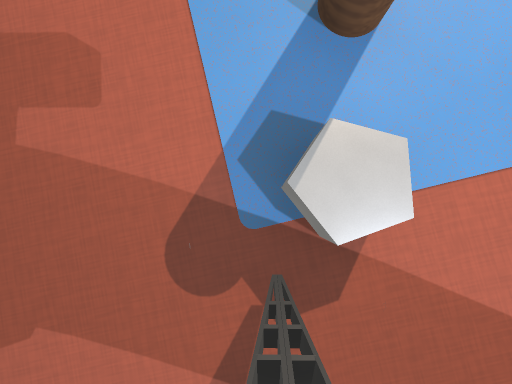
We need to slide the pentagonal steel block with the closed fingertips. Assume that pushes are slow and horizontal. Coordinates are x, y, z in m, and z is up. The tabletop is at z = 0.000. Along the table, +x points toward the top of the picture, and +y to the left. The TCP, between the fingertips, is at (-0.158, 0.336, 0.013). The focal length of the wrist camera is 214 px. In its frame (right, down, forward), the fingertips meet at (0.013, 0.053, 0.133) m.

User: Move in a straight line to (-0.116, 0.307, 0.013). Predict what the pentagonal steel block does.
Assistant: It slides along with almost no turn.

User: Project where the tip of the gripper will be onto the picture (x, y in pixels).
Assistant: (321, 210)

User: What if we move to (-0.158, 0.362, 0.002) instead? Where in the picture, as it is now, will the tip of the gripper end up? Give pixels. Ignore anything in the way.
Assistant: (236, 272)

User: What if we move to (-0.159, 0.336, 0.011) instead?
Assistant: (276, 279)
